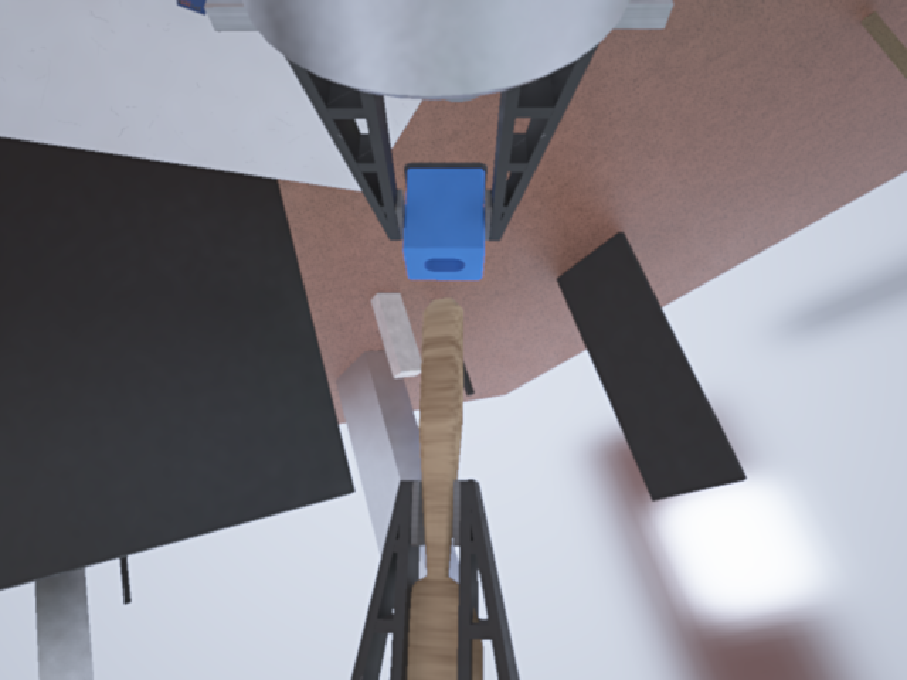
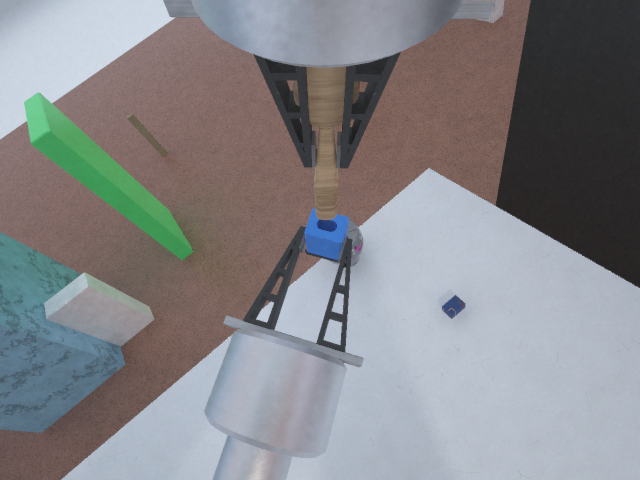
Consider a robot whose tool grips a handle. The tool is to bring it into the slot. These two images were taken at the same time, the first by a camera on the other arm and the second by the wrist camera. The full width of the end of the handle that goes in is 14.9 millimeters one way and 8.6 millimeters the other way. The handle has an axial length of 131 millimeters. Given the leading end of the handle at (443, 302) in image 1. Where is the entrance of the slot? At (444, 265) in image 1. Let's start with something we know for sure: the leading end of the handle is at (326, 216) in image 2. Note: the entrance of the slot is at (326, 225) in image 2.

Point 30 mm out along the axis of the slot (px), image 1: (442, 338)
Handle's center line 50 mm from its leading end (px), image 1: (440, 440)
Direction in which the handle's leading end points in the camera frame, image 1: [0.02, -0.93, 0.37]
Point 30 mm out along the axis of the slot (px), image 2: (326, 205)
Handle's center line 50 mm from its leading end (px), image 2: (326, 175)
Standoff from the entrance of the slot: 16.4 mm
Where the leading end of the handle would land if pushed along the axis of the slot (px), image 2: (326, 227)
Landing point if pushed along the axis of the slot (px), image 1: (444, 262)
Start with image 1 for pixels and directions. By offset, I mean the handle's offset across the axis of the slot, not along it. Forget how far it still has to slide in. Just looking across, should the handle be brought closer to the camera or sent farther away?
farther away
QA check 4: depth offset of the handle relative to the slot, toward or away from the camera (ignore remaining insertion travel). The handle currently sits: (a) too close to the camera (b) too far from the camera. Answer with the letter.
a
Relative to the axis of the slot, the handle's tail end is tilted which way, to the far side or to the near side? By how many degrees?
0 deg
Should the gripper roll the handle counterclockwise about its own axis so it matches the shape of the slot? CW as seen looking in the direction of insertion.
No
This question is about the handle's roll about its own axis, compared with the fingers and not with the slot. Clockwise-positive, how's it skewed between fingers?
-5°
